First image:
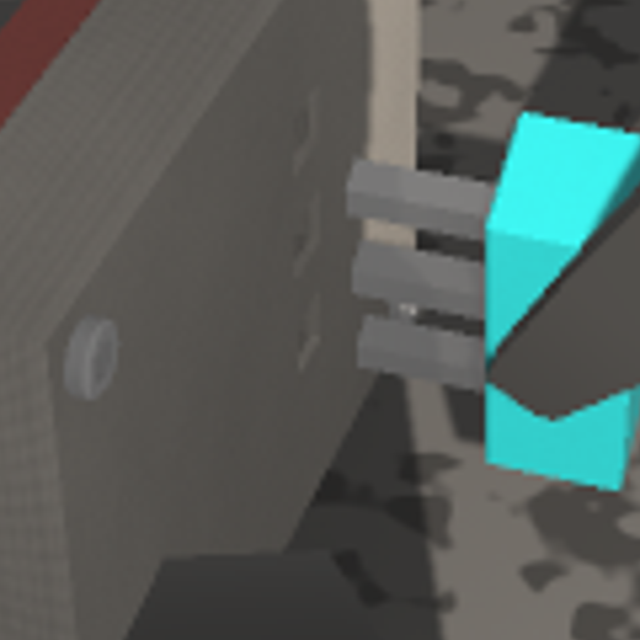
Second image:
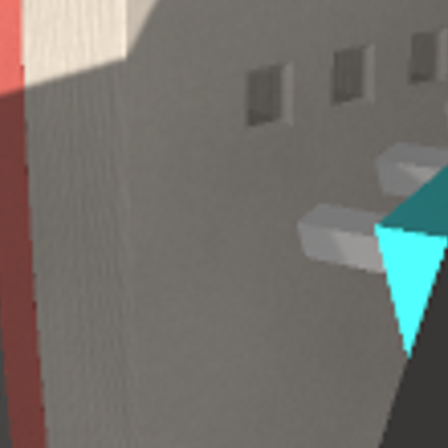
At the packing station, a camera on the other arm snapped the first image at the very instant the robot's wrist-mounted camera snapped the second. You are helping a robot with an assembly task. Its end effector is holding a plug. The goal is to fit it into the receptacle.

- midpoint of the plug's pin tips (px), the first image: (357, 266)
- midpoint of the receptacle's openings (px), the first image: (308, 233)
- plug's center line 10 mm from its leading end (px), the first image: (463, 287)
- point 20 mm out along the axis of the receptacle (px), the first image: (511, 277)
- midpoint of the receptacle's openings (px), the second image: (354, 78)
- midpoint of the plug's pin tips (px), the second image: (389, 167)
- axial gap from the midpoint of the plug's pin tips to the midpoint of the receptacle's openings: 7 mm
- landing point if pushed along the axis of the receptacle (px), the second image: (332, 152)
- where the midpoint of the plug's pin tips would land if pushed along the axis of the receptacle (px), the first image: (281, 250)
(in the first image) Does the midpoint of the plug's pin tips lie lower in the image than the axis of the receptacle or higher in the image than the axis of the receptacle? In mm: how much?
2 mm lower
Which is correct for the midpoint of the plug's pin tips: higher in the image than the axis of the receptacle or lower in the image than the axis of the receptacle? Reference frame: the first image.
lower
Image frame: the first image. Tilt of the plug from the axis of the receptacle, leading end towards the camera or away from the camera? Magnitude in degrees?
5° towards
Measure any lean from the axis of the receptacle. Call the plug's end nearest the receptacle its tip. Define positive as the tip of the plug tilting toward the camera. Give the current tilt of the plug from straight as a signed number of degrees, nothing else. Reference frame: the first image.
5
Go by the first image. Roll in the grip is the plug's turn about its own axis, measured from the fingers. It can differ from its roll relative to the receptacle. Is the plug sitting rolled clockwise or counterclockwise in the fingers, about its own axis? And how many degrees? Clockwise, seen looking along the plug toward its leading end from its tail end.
5° counterclockwise
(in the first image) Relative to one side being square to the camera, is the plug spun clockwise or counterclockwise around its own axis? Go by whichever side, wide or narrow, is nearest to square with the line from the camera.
clockwise
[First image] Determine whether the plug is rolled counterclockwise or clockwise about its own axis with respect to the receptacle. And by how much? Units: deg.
16° counterclockwise
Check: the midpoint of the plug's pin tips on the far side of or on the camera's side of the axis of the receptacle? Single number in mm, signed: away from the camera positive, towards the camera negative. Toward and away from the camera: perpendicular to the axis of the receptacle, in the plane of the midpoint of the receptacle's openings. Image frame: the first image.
-7
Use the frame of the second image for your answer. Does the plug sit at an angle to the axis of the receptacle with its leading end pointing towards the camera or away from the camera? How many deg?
1° towards
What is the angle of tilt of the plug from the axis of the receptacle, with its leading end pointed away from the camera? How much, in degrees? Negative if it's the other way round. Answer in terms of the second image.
-1
